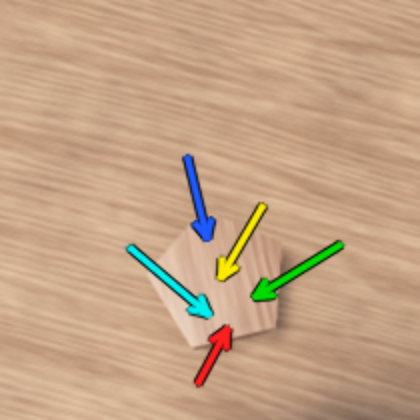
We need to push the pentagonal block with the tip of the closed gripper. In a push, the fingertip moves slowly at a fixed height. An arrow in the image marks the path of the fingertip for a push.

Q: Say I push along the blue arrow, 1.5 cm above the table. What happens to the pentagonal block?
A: It slides along with almost no turn.
